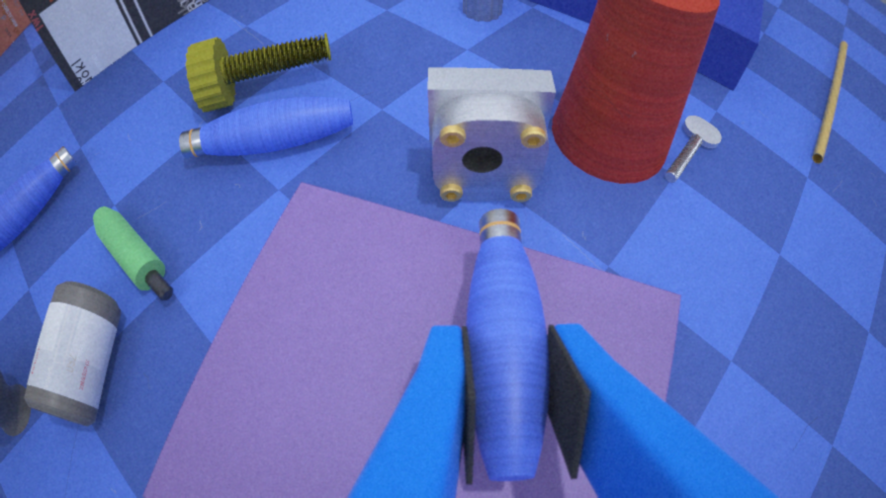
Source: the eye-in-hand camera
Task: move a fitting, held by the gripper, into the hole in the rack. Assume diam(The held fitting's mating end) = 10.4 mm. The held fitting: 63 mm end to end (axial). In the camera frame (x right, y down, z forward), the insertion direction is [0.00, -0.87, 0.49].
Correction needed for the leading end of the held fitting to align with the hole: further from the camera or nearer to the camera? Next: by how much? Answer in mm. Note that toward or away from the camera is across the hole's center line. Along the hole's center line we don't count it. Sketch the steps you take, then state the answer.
Tip at (499,220), hole at (482,160)
Gap along the axis ≈ 21.9 mm
Pushed straight in, it lands at (494,155)
Its miss has a component of 4.4 px nearer to the camera
Scale that way ≈ 2.26 px/mm
Offset = 4.4 / 2.26 = 1.9 mm
So: 1.9 mm further
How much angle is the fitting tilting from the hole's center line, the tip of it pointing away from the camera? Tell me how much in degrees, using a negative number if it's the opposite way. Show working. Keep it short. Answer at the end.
If it were straight, the fitting would be seen about 58° from end-on
It's seen about 53° from end-on
Its back end leans 58 - 53 = 5° nearer to the camera, so its tip points further from the camera
So: +5
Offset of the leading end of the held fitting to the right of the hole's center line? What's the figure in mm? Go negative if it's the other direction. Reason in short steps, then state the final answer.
Tip at (499,220), hole at (482,160)
Gap along the axis ≈ 21.9 mm
Pushed straight in, it lands at (494,155)
Its miss has a component of 12.4 px to the right
Scale that way ≈ 3.54 px/mm
Offset = 12.4 / 3.54 = 3.5 mm
So: +3.5
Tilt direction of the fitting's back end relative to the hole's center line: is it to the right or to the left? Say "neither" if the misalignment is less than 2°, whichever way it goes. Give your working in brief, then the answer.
Tip at (499,220)
50 mm back along its center line: (509,415)
If it were straight, that would be at (509,419)
The difference has a component of 0.0 px to the left
At about 4.75 px/mm, that's 0.0 / 4.75 = 0.0 mm
Its back end leans asin(0.0 / 50) = 0° that way
So: neither
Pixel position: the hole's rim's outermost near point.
(481,146)
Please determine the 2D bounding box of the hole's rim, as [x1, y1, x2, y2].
[462, 146, 502, 172]
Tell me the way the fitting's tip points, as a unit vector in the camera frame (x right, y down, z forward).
[0.01, -0.83, 0.56]
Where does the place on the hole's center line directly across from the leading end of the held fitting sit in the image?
(486,225)
